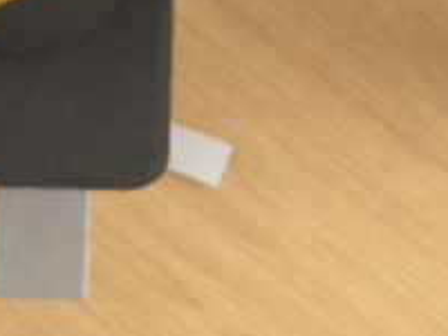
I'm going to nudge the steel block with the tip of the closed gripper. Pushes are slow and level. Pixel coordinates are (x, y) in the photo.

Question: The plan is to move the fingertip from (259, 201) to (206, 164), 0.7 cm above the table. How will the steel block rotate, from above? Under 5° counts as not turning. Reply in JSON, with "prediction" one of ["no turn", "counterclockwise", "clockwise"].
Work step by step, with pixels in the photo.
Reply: In the photo, it goes mostly left.
The center of mass is at (188, 152).
The push's line passes through the center of mass.
Pushing left, through the center of mass, slides it with almost no turn.
Answer: {"prediction": "no turn"}
